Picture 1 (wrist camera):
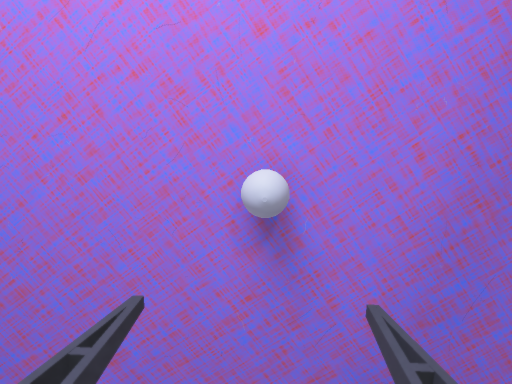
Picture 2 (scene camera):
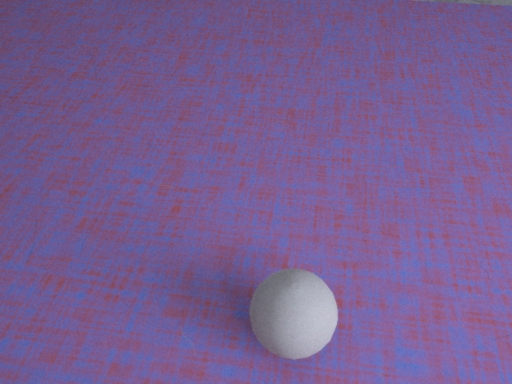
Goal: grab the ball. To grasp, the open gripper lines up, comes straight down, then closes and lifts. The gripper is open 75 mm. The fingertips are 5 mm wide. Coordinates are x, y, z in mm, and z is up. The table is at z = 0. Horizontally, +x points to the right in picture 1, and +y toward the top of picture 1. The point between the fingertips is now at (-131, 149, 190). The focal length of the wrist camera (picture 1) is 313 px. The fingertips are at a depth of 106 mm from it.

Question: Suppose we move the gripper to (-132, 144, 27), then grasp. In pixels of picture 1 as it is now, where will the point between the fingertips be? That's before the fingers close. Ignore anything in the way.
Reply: (264, 200)

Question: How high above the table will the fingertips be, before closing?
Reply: 27 mm

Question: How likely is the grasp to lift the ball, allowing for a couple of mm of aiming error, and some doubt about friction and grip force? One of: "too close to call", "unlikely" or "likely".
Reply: too close to call
